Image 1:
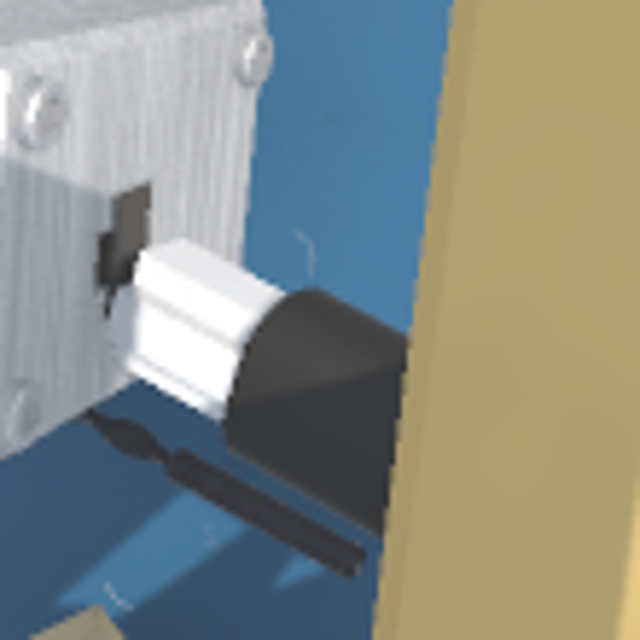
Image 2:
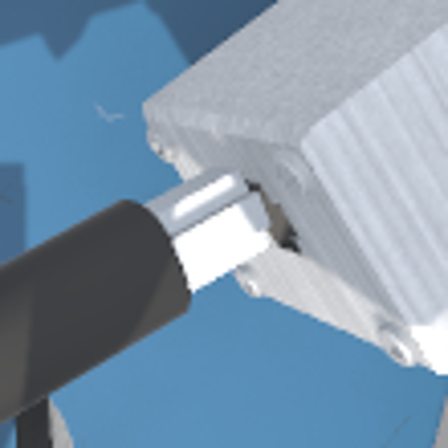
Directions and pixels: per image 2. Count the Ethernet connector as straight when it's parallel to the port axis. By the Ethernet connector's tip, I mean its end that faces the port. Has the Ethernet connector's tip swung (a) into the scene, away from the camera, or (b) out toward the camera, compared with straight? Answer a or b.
a

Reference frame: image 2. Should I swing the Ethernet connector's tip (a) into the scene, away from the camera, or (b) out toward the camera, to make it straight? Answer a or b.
b

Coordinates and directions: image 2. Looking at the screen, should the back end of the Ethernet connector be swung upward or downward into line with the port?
downward

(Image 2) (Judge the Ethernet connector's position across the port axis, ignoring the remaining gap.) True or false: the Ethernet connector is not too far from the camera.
True

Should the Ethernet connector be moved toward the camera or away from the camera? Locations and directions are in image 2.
away from the camera

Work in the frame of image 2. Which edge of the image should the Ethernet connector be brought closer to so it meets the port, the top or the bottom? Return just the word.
bottom

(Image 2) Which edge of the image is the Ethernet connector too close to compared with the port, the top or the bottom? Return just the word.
top

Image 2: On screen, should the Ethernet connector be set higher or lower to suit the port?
lower
